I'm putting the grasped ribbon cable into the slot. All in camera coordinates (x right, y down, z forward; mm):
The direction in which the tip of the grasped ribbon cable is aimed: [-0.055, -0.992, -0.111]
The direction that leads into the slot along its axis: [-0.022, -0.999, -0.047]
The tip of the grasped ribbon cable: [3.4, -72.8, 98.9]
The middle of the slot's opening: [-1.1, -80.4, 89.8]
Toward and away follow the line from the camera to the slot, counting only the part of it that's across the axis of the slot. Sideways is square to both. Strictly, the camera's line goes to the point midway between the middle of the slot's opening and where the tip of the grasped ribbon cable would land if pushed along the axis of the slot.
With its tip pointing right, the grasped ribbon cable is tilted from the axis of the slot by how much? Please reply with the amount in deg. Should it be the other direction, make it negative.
-2
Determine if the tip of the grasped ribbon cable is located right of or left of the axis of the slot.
Right
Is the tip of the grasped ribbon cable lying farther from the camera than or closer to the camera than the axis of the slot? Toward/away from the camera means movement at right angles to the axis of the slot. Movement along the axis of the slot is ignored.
Farther
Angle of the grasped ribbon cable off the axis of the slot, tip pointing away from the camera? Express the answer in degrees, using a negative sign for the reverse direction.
-4
